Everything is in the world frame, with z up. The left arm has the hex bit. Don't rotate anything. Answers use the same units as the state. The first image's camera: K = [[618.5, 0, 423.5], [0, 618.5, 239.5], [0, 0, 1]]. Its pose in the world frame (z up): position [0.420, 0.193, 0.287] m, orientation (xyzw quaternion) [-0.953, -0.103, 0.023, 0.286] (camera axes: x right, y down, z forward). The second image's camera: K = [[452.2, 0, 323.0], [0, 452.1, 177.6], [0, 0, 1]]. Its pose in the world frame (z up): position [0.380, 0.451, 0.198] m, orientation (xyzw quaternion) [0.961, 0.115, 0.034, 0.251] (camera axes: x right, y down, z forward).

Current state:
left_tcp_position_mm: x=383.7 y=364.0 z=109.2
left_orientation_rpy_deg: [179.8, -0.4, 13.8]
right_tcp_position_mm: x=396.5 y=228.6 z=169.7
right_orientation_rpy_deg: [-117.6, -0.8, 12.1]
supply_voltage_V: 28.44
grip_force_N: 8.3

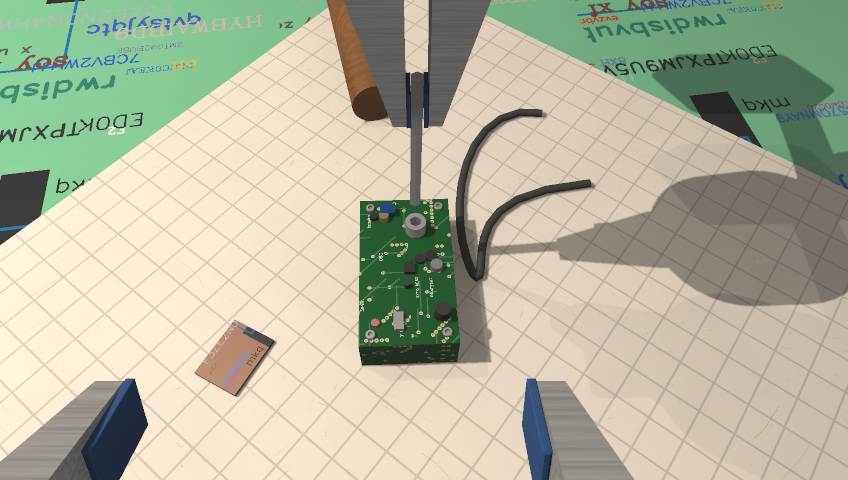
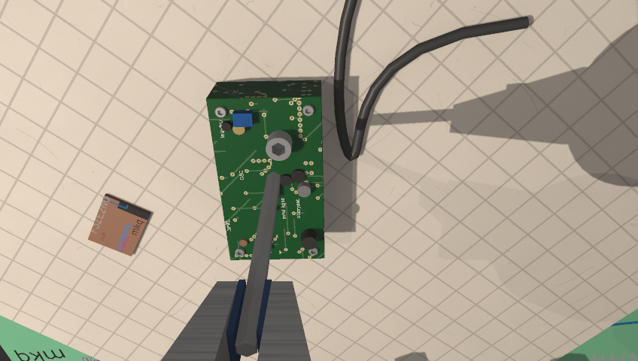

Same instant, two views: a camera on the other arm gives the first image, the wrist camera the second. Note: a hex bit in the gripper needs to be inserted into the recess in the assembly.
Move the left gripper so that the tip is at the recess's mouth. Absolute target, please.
x=383.4 y=366.4 z=89.8
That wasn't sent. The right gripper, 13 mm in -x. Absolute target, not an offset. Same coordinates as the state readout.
x=383.5 y=228.6 z=169.7
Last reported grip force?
8.3 N
